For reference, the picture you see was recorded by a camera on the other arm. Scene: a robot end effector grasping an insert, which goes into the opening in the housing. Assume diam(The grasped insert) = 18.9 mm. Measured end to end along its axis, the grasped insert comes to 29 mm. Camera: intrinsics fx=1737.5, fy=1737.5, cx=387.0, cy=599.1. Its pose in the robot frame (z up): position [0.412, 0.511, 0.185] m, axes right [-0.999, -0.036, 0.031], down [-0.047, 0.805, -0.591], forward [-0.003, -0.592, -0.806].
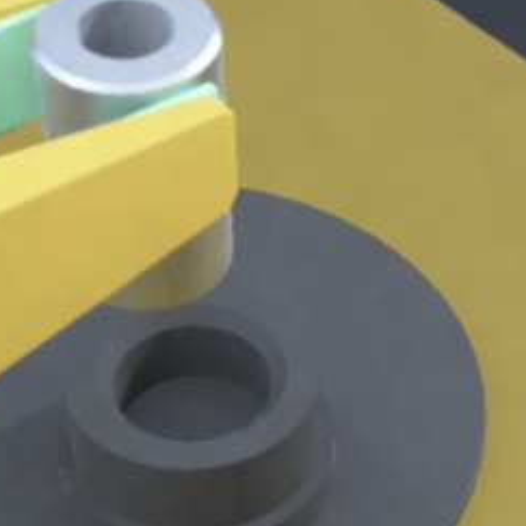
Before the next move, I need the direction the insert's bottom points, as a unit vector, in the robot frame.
[0.00, 0.00, -1.00]

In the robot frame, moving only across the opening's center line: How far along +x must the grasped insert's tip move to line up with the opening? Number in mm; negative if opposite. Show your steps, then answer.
Move right ≈ 3.6 mm, along [-0.98, -0.18, 0.00]
Move to the far side ≈ 4.1 mm, along [0.18, -0.98, 0.00]
x: 3.6 × -0.98 + 4.1 × 0.18 = -2.8 mm
Answer: -2.8

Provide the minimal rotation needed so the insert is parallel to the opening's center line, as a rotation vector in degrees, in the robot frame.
[0, 0, 0]

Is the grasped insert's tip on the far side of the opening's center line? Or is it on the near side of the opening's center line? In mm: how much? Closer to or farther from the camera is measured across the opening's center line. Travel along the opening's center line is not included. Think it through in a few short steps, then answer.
Bottom at (149, 251), opening at (191, 371)
Gap along the axis ≈ 24.2 mm
Pushed straight in, it lands at (164, 397)
Its miss has a component of 24.1 px to the near side
Scale that way ≈ 5.87 px/mm
Offset = 24.1 / 5.87 = 4.1 mm
Answer: 4.1 mm to the near side

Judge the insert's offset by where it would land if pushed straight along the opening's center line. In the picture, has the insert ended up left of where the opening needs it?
Yes

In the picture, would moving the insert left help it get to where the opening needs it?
No
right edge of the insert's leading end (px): (232, 245)
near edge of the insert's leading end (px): (154, 309)
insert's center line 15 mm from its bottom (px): (137, 144)
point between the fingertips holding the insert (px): (164, 82)
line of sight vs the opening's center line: 44°
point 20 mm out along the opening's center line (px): (180, 251)
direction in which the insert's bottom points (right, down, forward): [-0.03, 0.59, 0.81]
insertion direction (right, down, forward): [-0.03, 0.59, 0.81]
